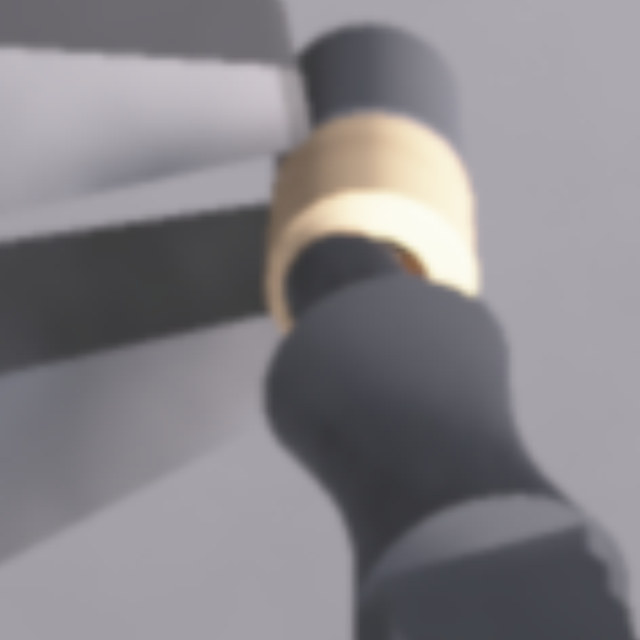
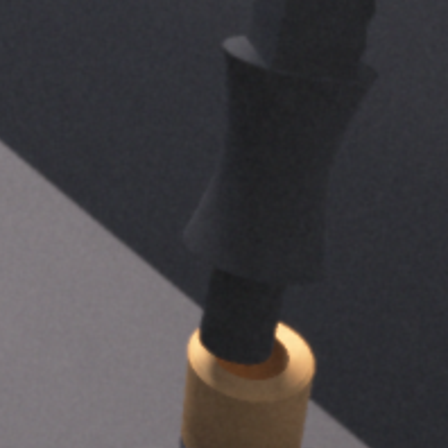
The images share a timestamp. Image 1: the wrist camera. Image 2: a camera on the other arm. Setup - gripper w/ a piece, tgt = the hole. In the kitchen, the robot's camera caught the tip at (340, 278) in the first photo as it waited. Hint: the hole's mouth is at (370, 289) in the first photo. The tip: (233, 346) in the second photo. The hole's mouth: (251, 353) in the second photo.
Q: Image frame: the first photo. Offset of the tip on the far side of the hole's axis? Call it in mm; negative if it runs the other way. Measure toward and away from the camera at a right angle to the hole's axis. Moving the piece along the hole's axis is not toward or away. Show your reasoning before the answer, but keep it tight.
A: The first photo: tip at (340, 278), hole at (370, 289)
The second photo: tip at (233, 346), hole at (251, 353)
Let g be the gap along the axis, d the offset away from the first photo's camera, and s the offset to the right in the first photo
s ≈ -1.5 mm
In the first photo it looks -0.6 mm out along the axis: 0.47 g + 0.88 d + 0.01 s = -0.6
In the second photo it looks 0.3 mm out along the axis: 0.74 g + 0.05 d + 0.67 s = 0.3
Solving: g = 1.9 mm, d = -1.7 mm
Final answer: -1.7

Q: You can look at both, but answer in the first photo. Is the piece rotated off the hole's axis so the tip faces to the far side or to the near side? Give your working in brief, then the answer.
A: Tip at (340, 278)
20 mm back along its center line: (453, 528)
If it were straight, that would be at (337, 490)
The difference has a component of 43.8 px to the far side
At about 19.54 px/mm, that's 43.8 / 19.54 = 2.2 mm
Its tail end leans asin(2.2 / 20) = 6° that way, so its tip points to the near side
Final answer: Near side

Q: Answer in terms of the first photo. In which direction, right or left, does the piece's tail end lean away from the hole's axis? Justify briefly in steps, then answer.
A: Tip at (340, 278)
20 mm back along its center line: (453, 528)
If it were straight, that would be at (337, 490)
The difference has a component of 116.5 px right
At about 22.94 px/mm, that's 116.5 / 22.94 = 5.1 mm
Its tail end leans asin(5.1 / 20) = 15° that way, so its tip points left
Final answer: Right
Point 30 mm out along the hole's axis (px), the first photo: (373, 630)
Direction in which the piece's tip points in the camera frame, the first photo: [-0.14, -0.42, 0.90]
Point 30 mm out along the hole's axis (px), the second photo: (289, 46)
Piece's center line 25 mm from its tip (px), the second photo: (298, 65)
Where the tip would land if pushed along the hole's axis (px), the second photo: (231, 363)
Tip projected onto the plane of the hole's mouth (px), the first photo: (340, 260)

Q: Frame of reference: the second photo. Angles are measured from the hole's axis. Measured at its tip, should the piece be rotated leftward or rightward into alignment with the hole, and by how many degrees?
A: Rightward, 5°

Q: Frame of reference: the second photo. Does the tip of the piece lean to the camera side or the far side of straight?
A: It leans to the camera side, by 15°.

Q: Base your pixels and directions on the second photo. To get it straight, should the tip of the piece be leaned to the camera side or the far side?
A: Lean it 15° to the far side.
